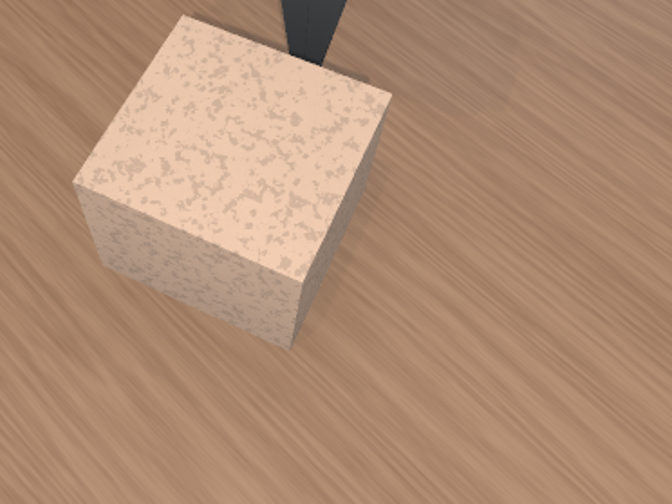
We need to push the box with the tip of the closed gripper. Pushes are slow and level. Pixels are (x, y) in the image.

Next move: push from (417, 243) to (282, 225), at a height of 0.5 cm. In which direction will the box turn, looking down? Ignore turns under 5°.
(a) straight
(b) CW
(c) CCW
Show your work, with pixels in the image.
In the image, it goes mostly left.
The center of mass is at (237, 185). Projected to the push's height, it's at (237, 219).
The push's line passes through the center of mass.
Pushing left, through the center of mass, slides it with almost no turn.
Answer: a
